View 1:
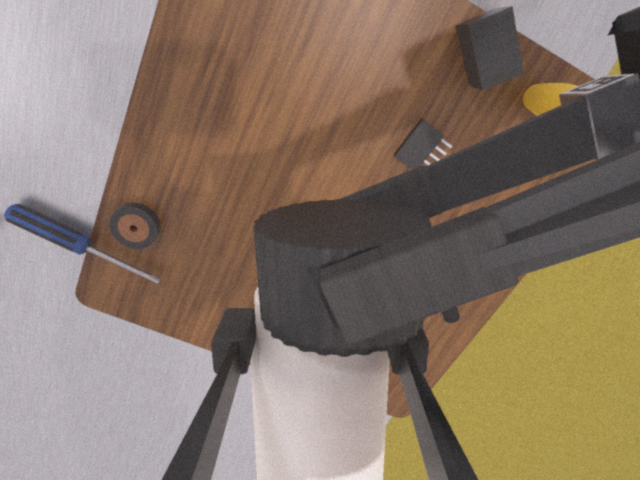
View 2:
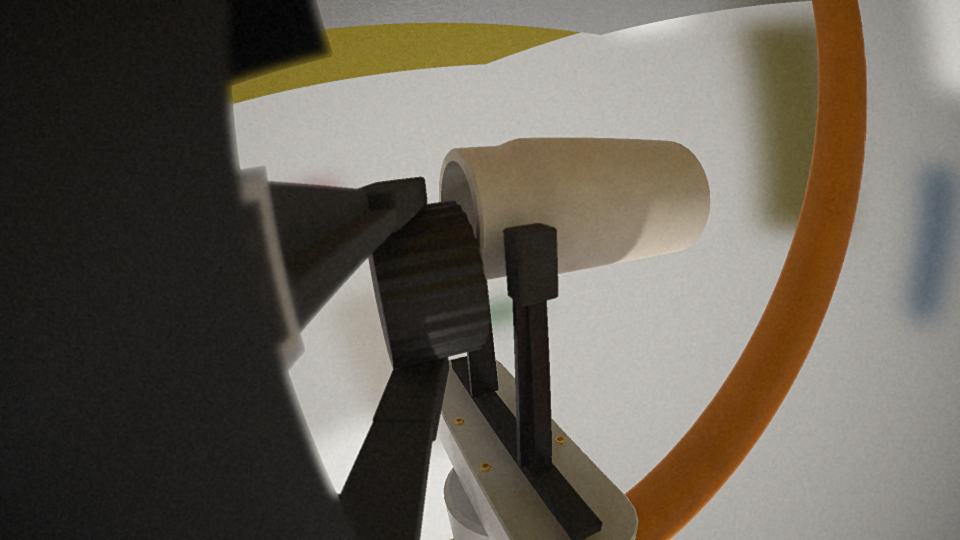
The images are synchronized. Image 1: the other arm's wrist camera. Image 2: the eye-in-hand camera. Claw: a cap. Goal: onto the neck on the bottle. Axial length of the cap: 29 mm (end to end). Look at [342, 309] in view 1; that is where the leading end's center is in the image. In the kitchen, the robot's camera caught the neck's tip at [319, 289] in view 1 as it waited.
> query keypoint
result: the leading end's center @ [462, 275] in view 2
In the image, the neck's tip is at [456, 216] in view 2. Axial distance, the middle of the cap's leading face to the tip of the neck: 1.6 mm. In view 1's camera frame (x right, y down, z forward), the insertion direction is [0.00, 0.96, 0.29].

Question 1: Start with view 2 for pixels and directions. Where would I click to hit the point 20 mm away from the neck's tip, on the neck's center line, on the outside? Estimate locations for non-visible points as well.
[399, 223]
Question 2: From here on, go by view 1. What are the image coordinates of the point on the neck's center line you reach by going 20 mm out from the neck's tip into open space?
[319, 236]
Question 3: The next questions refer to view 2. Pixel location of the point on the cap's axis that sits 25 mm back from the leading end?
[389, 289]
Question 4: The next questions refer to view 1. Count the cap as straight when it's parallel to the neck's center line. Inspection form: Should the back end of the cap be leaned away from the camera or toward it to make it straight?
The back end should be leaned 2° away from the camera.
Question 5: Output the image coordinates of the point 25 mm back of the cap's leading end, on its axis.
[341, 233]
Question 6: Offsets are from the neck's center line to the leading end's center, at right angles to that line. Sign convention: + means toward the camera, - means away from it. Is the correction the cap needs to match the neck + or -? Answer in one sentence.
The correction is -.
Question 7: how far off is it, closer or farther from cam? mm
closer, 19.0 mm
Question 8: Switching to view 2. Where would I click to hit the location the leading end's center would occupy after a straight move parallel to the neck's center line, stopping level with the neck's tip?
[466, 274]
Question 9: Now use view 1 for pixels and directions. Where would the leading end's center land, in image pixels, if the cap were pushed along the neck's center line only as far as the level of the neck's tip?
[342, 313]
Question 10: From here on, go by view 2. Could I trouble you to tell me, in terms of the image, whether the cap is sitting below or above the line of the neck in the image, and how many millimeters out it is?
Below, 20.3 mm
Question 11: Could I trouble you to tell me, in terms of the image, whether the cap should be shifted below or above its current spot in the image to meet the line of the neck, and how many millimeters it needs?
Above, 20.3 mm
